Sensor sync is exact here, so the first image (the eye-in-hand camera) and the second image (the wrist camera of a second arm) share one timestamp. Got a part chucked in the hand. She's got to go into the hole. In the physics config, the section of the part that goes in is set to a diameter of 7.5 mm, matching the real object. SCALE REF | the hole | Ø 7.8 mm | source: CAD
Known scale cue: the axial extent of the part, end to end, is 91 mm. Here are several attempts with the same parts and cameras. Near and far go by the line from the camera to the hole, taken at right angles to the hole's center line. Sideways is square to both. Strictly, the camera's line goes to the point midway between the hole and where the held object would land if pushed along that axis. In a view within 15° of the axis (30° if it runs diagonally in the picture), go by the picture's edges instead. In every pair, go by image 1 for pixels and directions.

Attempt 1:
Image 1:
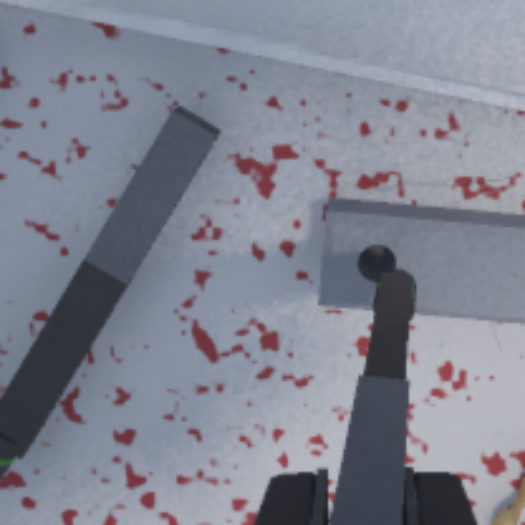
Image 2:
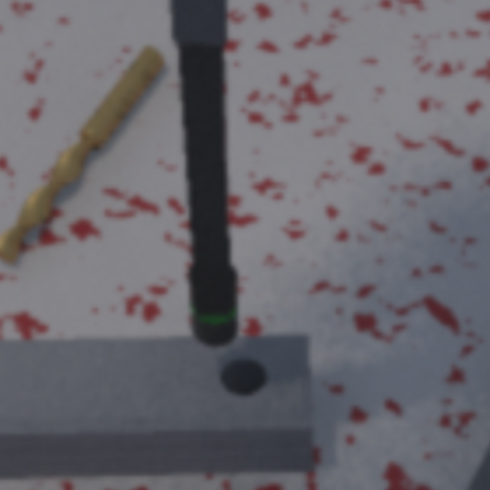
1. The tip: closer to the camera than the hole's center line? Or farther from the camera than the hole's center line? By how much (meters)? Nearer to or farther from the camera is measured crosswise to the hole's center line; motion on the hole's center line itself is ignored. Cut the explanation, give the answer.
farther, 0.0016 m
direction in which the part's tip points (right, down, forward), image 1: [0.06, -0.10, 0.99]

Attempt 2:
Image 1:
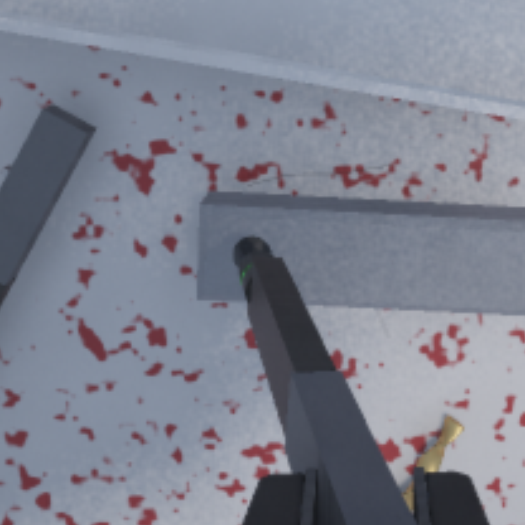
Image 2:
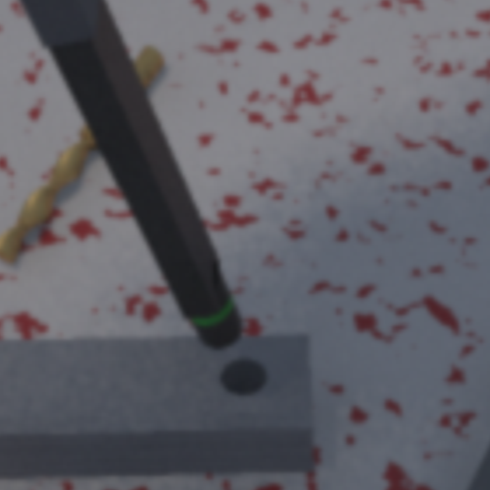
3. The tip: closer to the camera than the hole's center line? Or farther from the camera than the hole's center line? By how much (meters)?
closer, 0.0020 m
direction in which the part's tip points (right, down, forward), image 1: [-0.25, -0.15, 0.96]
